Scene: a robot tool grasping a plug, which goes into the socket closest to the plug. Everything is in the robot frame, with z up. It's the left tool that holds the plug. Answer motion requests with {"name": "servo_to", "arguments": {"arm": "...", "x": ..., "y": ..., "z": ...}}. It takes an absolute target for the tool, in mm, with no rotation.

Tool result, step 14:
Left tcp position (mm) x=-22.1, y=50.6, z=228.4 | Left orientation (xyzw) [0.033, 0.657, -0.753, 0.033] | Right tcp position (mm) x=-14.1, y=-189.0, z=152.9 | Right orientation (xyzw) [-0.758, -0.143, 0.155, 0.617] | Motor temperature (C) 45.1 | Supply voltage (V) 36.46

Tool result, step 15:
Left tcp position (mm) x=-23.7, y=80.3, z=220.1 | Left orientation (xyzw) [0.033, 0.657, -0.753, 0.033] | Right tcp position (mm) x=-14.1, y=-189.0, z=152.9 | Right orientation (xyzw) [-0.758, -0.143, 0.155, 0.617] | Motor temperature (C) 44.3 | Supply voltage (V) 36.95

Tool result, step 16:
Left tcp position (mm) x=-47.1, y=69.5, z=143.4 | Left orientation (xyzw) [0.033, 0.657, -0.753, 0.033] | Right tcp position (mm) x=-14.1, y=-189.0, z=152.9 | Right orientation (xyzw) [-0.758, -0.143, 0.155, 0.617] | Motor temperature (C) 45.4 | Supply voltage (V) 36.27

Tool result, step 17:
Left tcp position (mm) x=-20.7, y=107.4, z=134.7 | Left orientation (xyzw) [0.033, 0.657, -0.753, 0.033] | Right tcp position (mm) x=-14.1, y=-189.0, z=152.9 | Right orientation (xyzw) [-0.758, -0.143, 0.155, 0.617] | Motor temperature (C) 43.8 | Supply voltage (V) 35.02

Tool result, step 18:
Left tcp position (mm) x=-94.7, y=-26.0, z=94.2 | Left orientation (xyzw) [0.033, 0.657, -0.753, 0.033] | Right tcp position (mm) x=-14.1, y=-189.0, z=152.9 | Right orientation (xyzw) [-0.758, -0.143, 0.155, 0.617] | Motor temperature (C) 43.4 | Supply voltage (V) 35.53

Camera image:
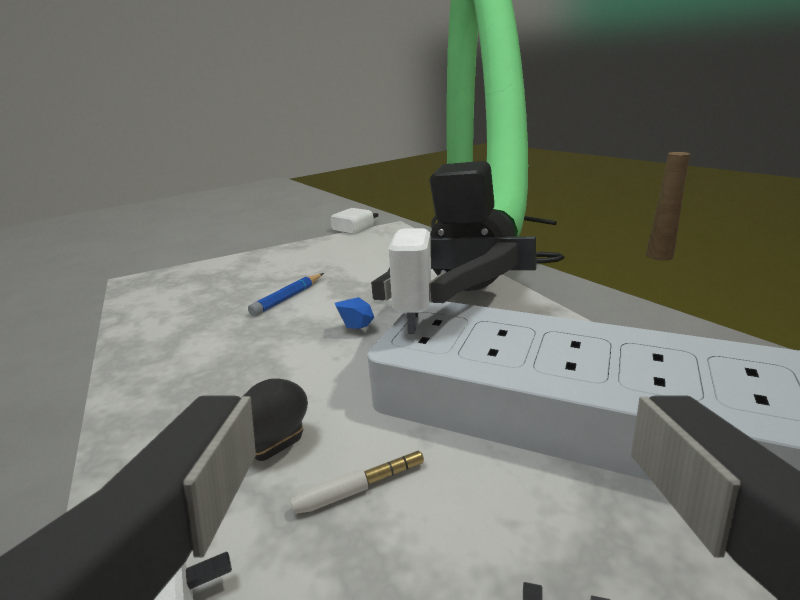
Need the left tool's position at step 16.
x=-47.1, y=69.5, z=143.4
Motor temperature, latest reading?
43.4 C
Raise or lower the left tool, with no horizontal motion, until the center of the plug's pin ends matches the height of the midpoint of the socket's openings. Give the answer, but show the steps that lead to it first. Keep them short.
Now at x=-94.7, y=-26.0, z=94.2
Move by x=0.0, y=0.0, z=-2.3
x: -94.7 + 0.0 = -94.7
y: -26.0 + 0.0 = -26.0
z: 94.2 - 2.3 = 91.9
Answer: {"name": "servo_to", "arguments": {"arm": "left", "x": -94.7, "y": -26.0, "z": 91.9}}
